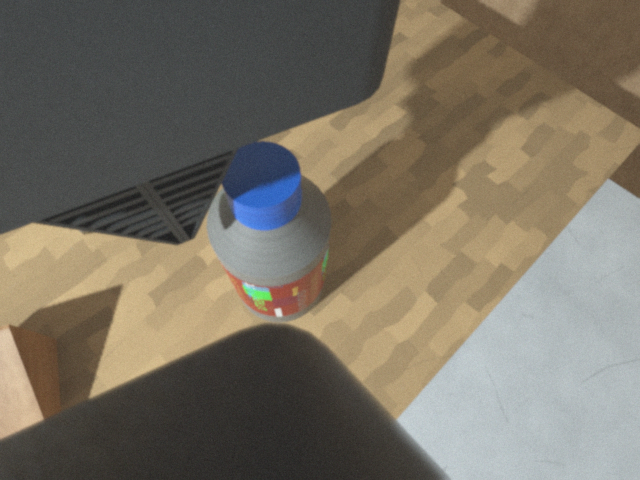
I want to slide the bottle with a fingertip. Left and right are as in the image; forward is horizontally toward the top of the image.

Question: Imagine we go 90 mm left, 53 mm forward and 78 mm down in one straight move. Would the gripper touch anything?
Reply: No.
